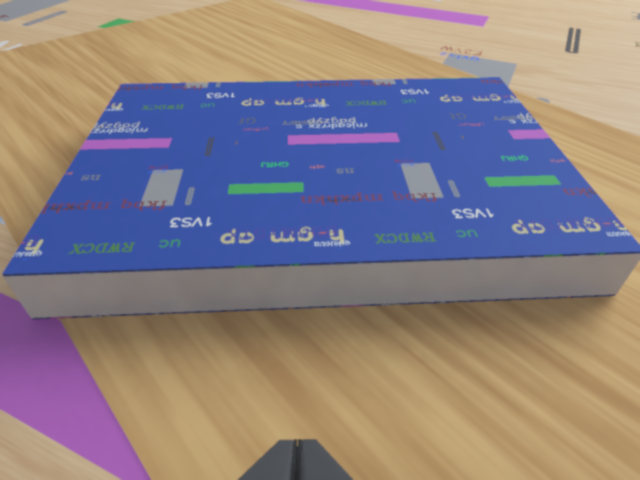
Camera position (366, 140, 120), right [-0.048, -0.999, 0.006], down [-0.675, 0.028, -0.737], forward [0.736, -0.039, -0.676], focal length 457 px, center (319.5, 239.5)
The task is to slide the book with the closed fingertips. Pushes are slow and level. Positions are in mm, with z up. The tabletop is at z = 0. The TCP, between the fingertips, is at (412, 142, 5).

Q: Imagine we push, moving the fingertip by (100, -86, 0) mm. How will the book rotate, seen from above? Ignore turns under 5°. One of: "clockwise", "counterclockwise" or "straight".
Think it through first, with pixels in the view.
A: The push goes from (298, 462) to (505, 201).
In the view, it goes mostly up.
The center of mass is at (321, 169). Projected to the push's height, it's at (320, 180).
The push's line passes right of the center of mass.
Pushing up, right of the center of mass, turns it counterclockwise.
Answer: counterclockwise
